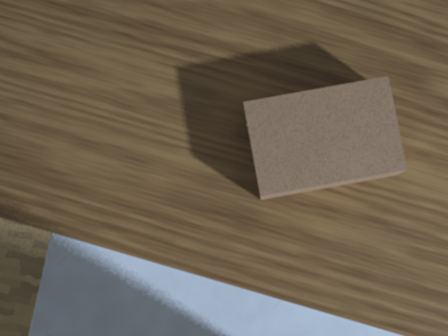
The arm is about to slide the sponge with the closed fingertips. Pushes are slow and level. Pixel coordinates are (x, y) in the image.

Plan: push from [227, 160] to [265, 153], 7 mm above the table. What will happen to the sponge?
It slides along with almost no turn.
